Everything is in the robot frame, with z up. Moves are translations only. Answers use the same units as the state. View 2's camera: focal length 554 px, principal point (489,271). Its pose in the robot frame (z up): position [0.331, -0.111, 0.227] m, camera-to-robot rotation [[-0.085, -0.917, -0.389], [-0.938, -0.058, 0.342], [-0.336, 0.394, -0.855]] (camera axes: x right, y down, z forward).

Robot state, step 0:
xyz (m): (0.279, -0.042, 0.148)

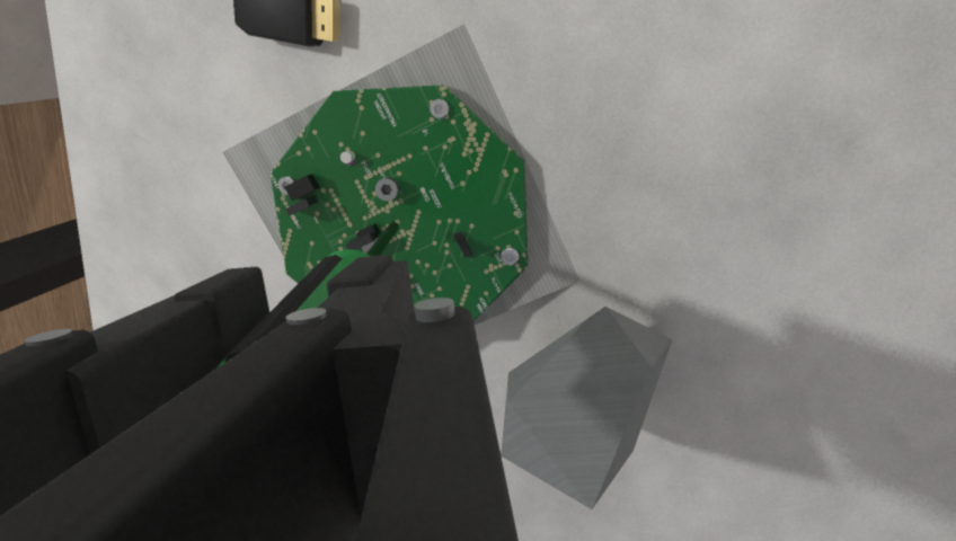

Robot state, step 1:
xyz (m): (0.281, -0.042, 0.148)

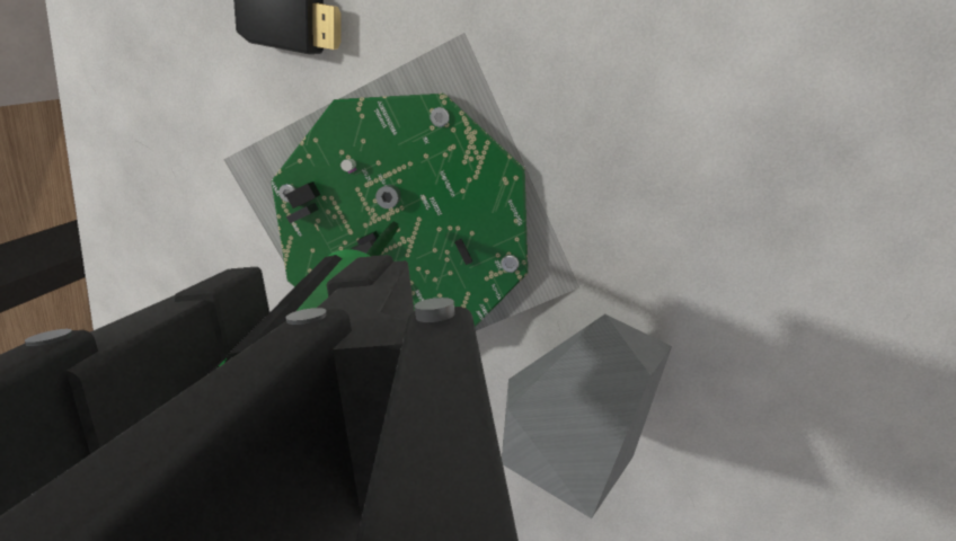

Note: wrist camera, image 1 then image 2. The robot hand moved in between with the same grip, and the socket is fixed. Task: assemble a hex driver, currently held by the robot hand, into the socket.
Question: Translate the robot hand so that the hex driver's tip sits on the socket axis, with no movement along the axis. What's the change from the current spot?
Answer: (0.009, 0.003, 0.000)
